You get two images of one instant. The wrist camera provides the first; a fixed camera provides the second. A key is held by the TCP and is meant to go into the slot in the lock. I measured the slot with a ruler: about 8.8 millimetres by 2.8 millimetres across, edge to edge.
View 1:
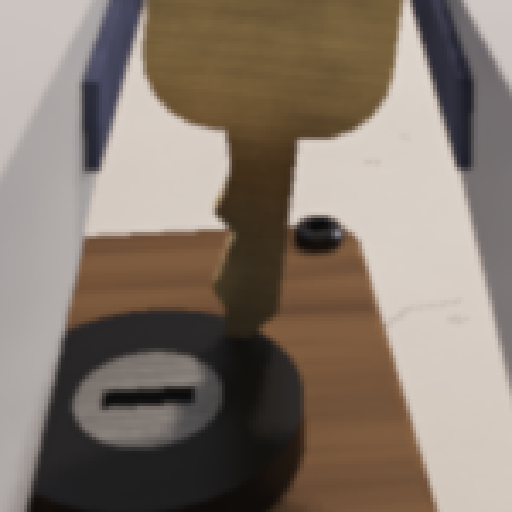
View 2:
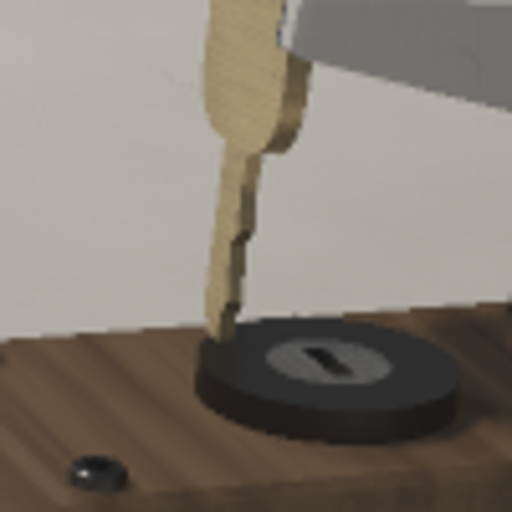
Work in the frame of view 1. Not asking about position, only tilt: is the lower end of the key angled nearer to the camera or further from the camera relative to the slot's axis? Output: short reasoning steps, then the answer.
If it were straight, the key would be seen about 59° from end-on
It's seen about 54° from end-on
Its back end leans 59 - 54 = 5° nearer to the camera, so its lower end points further from the camera
=> Further
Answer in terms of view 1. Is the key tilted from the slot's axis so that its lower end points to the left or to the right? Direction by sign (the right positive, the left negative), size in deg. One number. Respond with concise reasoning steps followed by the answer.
Lower end at (236, 330)
30 mm back along its center line: (268, 57)
If it were straight, that would be at (231, 45)
The difference has a component of 35.1 px to the right
At about 9.98 px/mm, that's 35.1 / 9.98 = 3.5 mm
Its back end leans asin(3.5 / 30) = 7° that way, so its lower end points to the left
=> -7
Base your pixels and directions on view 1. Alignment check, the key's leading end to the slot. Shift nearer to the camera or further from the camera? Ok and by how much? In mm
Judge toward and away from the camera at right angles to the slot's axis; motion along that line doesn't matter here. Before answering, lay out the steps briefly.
View 1: lower end at (236, 330), slot at (148, 397)
View 2: lower end at (220, 337), slot at (328, 362)
Let g be the gap along the axis, d the offset away from view 1's camera, and s the offset to the right in view 1
s ≈ 8.8 mm
In view 1 it looks 5.3 mm out along the axis: 0.83 g + 0.55 d - 0.02 s = 5.3
In view 2 it looks -12.3 mm across the axis (right is positive): -0.89 d - 0.46 s = -12.3
Solving: g = 0.5 mm, d = 9.3 mm
=> Nearer, 9.3 mm
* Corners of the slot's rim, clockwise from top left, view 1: (102, 390), (195, 385), (195, 403), (100, 409)
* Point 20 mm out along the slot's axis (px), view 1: (143, 191)
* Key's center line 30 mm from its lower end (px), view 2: (254, 79)
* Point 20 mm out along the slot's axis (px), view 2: (345, 195)
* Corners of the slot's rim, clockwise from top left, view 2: (301, 349), (323, 347), (356, 375), (334, 377)
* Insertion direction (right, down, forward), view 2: [-0.03, 0.93, 0.36]
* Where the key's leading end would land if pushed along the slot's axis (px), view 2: (220, 341)
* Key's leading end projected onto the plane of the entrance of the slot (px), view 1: (236, 333)
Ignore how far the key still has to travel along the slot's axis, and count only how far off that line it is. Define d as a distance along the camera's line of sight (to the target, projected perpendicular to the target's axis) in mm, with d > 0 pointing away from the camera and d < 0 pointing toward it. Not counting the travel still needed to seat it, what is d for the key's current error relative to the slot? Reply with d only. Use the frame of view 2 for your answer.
3.7
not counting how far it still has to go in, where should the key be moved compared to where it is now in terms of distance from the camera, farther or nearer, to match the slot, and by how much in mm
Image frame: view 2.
nearer, 3.7 mm
